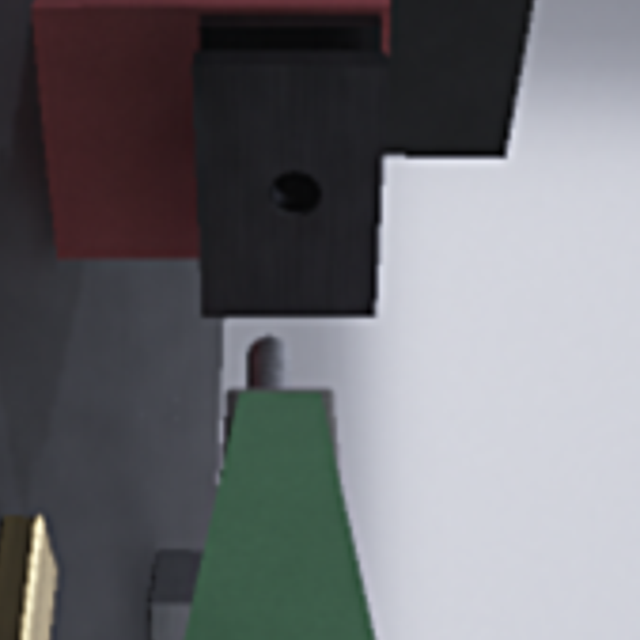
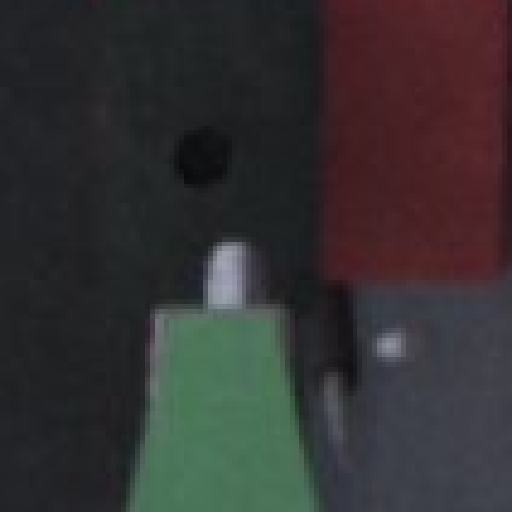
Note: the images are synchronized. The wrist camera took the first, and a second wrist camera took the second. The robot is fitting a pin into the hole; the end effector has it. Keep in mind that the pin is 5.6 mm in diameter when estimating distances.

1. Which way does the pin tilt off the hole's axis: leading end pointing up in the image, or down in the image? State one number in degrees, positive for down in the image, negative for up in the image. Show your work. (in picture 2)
Leading end at (236, 267)
10 mm back along its center line: (236, 314)
If it were straight, that would be at (237, 299)
The difference has a component of 16.4 px down in the image
At about 9.64 px/mm, that's 16.4 / 9.64 = 1.7 mm
Its rear end leans asin(1.7 / 10) = 10° that way, so its leading end points up in the image
So: -10
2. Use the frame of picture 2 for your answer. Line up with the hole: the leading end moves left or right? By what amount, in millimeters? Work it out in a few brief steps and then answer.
Leading end at (236, 267), hole at (204, 159)
Gap along the axis ≈ 41.2 mm
Pushed straight in, it lands at (230, 166)
Its miss has a component of 26.0 px right
Scale that way ≈ 7.85 px/mm
Offset = 26.0 / 7.85 = 3.3 mm
So: Left, 3.3 mm
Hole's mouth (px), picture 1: (294, 194)
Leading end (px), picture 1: (268, 355)
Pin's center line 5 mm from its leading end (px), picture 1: (268, 374)
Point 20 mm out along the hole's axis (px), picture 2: (204, 202)
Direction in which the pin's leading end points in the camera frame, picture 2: [0.00, -0.43, 0.90]
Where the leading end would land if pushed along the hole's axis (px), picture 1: (272, 189)
